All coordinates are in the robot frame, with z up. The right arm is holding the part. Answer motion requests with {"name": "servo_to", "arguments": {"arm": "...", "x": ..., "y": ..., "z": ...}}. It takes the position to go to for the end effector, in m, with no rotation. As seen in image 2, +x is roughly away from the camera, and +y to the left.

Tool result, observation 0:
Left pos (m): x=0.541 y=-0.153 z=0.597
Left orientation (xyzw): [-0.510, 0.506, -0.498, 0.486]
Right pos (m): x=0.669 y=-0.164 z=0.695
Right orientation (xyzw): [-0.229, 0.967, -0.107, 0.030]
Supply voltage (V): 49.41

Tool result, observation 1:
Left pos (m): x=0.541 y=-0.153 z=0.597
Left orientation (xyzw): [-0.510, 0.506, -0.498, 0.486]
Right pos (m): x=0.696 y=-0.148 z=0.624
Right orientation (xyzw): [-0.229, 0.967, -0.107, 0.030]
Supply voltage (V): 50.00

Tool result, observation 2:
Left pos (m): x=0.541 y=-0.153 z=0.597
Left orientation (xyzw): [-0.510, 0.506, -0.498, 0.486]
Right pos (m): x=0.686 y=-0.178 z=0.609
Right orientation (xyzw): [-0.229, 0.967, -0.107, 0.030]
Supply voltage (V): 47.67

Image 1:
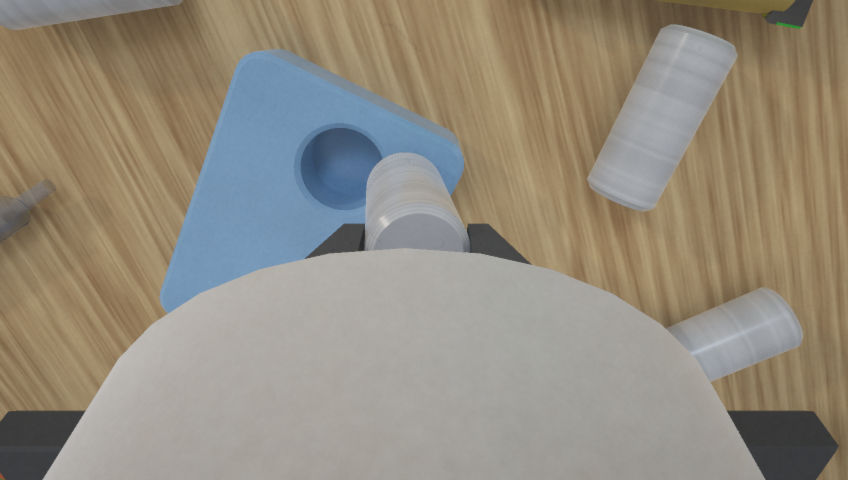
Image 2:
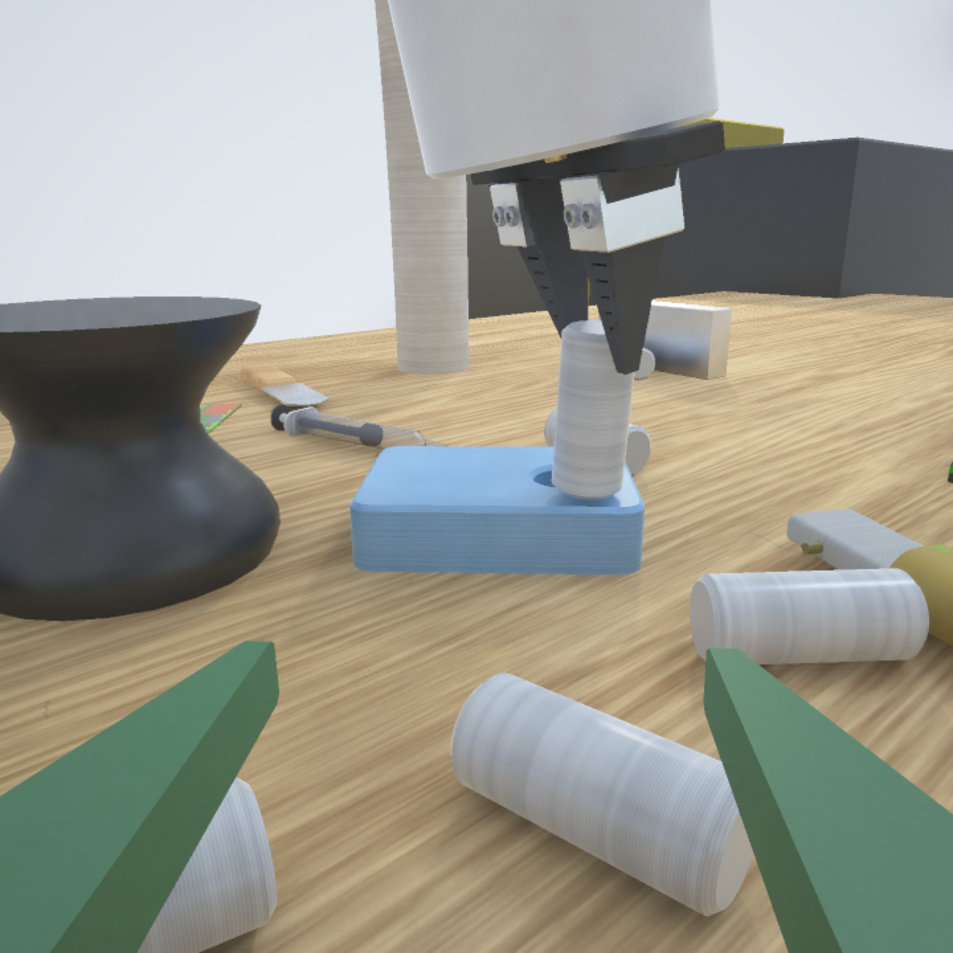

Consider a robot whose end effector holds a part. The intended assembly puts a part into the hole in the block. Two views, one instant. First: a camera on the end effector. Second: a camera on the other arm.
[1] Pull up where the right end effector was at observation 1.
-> x=0.696 y=-0.148 z=0.624
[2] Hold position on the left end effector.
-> {"name": "servo_to", "arguments": {"arm": "left", "x": 0.541, "y": -0.153, "z": 0.597}}
